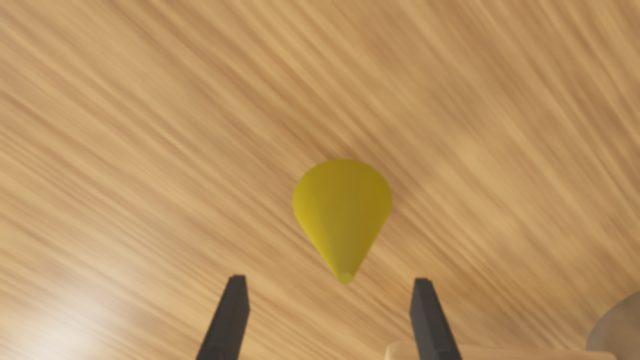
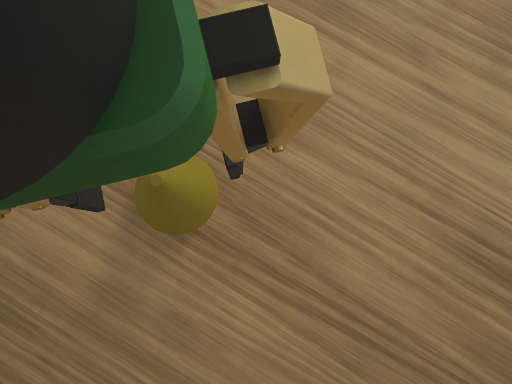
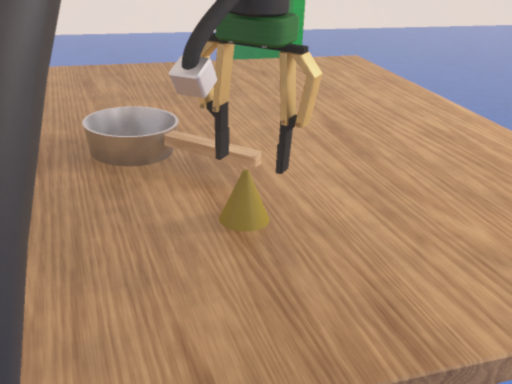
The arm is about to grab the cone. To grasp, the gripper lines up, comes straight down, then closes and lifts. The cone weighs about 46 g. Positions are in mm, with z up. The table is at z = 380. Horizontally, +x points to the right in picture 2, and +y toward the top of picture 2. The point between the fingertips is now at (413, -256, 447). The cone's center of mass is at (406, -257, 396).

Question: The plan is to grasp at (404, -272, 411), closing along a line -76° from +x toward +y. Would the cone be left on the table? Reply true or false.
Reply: false
